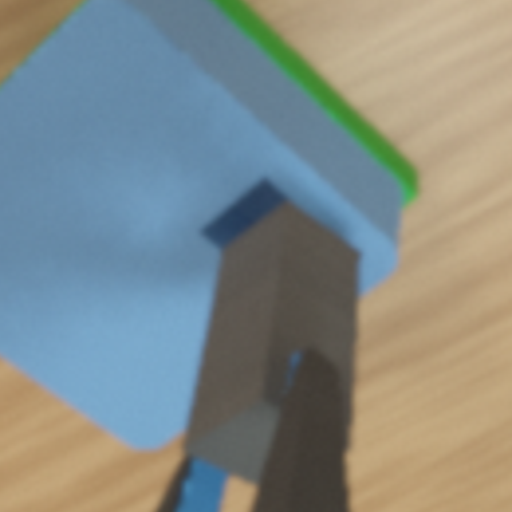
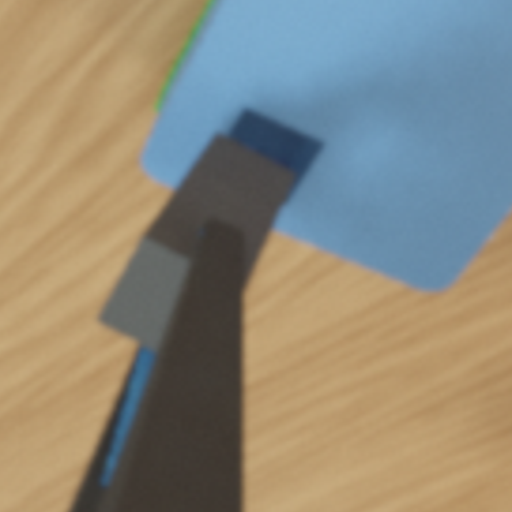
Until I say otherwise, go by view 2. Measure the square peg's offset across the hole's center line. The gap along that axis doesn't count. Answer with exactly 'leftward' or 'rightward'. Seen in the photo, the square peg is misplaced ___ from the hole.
leftward
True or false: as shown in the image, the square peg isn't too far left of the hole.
False
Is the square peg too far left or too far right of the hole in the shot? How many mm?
Left, 5 mm
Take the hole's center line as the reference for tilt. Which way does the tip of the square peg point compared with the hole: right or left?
Right
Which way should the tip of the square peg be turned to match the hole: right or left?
Left
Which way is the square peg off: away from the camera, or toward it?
away
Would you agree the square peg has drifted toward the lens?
No
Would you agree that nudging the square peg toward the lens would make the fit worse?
No
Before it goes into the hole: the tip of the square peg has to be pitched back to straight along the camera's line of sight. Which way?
Toward the lens
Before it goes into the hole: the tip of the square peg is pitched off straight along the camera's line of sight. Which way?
Away from the lens
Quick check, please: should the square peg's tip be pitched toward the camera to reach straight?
Yes
